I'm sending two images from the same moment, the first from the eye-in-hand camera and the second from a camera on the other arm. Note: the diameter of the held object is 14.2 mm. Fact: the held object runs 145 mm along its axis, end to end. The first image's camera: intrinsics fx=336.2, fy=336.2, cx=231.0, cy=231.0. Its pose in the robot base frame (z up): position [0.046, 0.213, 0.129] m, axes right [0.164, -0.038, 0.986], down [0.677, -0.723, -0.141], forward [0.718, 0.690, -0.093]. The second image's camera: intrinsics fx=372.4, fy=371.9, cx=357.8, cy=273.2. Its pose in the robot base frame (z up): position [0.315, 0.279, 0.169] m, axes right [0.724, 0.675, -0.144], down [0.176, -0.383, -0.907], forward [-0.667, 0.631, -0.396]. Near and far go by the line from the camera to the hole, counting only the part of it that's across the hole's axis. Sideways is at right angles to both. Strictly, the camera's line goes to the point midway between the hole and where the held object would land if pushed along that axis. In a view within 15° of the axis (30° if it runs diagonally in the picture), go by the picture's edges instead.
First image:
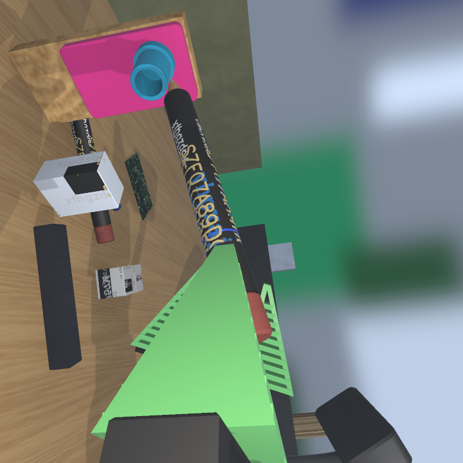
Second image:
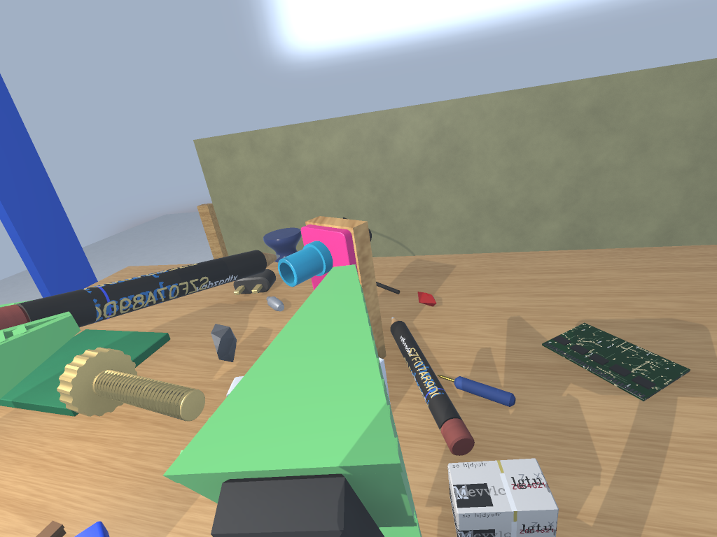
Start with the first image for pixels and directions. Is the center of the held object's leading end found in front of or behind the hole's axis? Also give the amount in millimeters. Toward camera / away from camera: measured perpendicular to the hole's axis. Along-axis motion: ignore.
in front, 7.3 mm
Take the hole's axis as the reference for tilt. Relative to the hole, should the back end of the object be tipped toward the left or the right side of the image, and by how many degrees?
Toward the left side, 17 degrees
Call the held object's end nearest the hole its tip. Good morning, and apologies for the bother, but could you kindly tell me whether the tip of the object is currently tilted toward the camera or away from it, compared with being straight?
Toward
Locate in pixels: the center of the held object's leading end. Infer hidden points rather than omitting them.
(171, 80)
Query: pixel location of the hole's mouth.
(148, 83)
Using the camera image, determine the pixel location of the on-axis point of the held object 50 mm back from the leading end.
(190, 141)
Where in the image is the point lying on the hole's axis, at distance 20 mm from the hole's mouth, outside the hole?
(143, 99)
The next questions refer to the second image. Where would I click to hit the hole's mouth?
(286, 273)
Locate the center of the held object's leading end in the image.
(279, 256)
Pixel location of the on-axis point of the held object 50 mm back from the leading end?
(214, 272)
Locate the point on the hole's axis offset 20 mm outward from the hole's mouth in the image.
(261, 285)
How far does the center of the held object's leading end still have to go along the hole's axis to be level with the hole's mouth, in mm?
2.4 mm
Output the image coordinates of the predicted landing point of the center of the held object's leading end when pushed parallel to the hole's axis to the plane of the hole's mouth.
(282, 254)
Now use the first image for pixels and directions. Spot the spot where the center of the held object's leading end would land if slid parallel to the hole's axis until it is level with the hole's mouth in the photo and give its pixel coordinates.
(171, 78)
